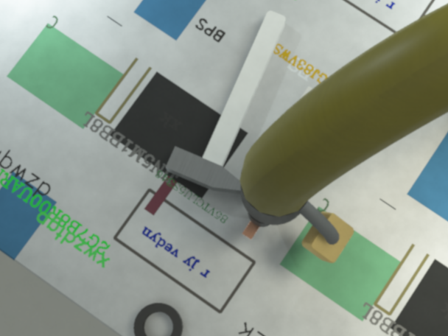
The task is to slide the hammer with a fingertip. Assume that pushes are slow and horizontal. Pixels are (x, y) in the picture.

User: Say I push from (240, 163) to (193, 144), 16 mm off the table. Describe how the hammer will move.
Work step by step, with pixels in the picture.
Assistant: In the picture, it goes mostly left.
The center of mass is at (208, 163).
The push's line passes above the center of mass.
Pushing left, above the center of mass, turns it counterclockwise.
Answer: It slides, and turns counterclockwise by about 25° (seen from above).
